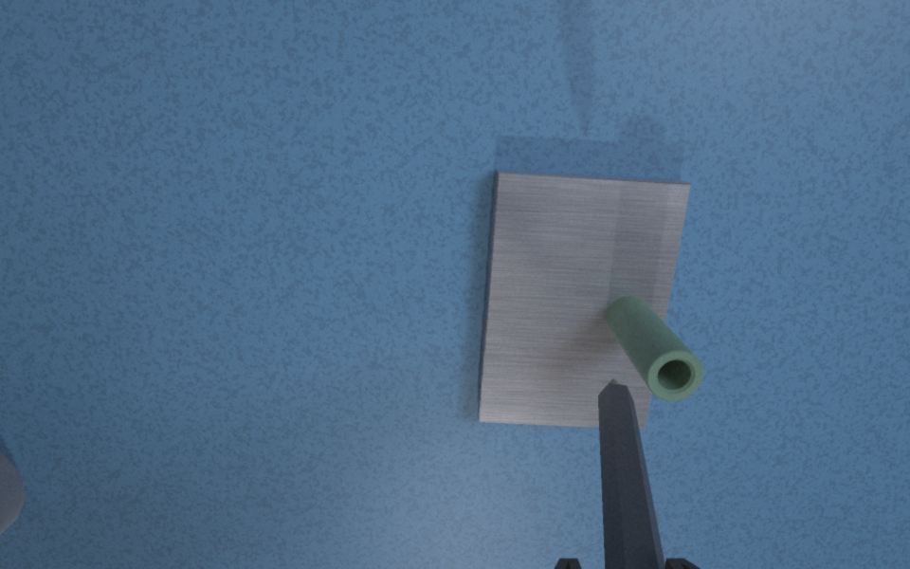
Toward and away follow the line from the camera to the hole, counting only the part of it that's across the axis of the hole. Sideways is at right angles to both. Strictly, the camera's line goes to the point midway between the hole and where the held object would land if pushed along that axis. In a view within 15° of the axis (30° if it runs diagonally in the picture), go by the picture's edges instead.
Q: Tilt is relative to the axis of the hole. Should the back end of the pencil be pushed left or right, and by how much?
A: Right, 6.9°
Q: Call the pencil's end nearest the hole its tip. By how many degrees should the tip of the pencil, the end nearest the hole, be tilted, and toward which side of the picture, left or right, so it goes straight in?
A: 6.9° to the left
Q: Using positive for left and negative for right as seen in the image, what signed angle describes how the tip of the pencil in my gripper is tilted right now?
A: -6.9°
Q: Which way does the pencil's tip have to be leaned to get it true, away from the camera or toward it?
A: Toward
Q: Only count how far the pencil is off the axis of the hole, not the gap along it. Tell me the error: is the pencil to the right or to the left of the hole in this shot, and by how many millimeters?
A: To the left, 17 millimeters
